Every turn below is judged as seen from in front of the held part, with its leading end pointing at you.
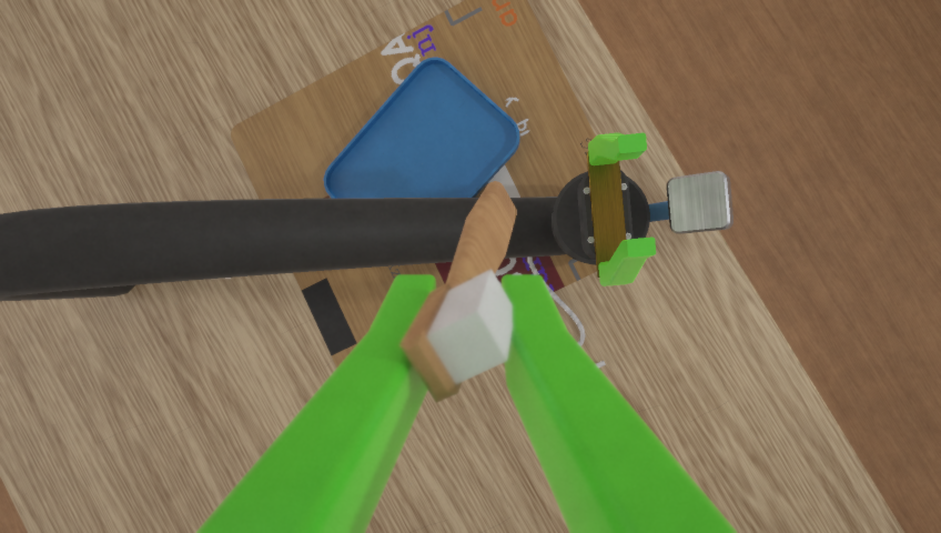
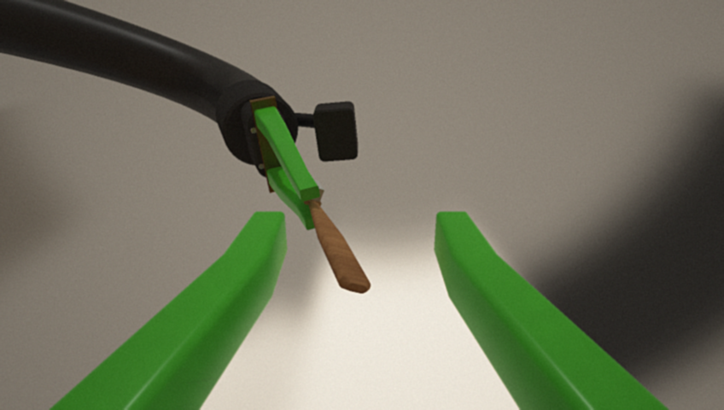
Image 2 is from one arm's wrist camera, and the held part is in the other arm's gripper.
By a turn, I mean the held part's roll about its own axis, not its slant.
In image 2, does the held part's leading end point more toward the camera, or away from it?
Toward
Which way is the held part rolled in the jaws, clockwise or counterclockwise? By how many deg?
Clockwise, 30°
